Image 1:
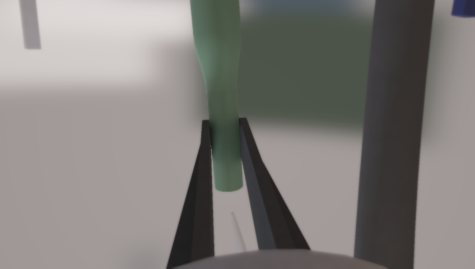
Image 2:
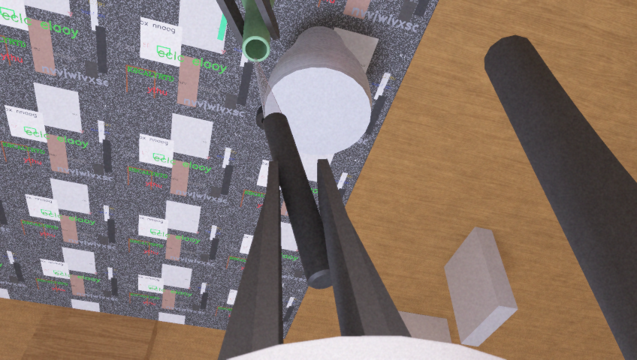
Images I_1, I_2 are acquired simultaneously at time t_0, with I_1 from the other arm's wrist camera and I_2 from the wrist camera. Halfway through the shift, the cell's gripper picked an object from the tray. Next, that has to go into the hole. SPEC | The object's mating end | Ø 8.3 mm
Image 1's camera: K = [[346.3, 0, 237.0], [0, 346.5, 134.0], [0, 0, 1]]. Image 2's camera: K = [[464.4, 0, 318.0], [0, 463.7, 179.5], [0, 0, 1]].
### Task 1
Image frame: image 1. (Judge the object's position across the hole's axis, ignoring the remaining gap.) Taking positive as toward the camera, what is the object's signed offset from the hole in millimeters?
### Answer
+2 mm
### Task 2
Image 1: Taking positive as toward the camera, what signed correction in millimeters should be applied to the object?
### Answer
-2 mm
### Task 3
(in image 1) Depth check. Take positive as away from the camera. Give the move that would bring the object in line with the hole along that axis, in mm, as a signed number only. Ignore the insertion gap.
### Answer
+2
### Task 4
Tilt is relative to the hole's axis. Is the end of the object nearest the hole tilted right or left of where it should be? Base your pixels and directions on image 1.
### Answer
left
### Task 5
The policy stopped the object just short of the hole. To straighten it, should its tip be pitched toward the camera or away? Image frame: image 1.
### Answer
Its tip should be pitched away from the camera.
